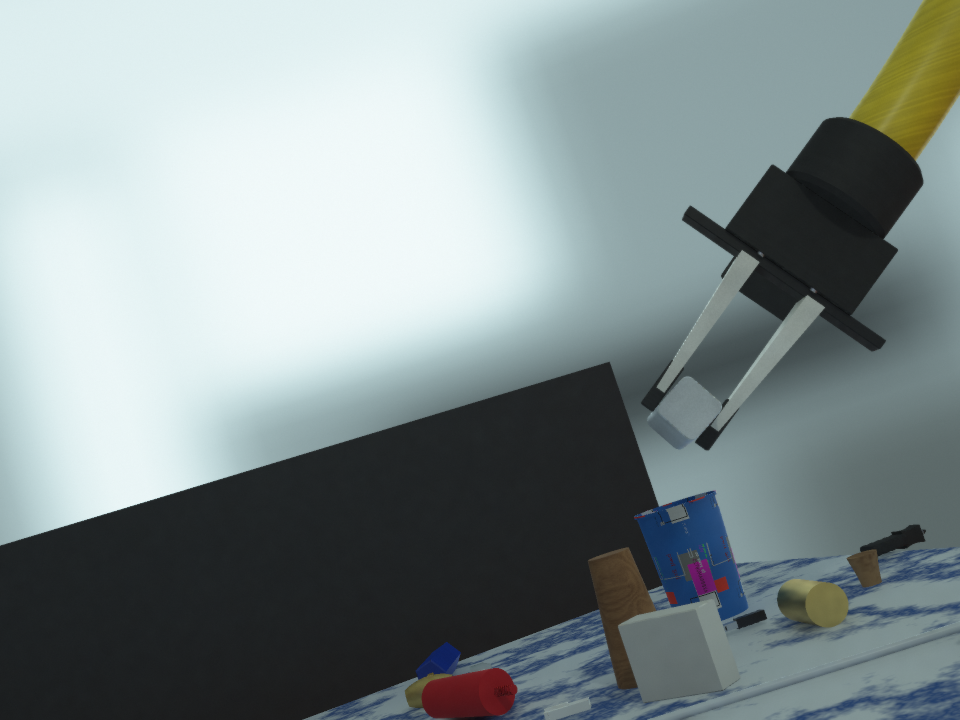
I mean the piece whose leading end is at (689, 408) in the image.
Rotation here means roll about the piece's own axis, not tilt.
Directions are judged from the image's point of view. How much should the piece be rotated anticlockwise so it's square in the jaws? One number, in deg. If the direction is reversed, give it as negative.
+6

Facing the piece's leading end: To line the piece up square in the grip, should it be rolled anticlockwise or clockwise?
Anticlockwise

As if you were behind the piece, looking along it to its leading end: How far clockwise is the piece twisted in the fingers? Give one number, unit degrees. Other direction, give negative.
-6
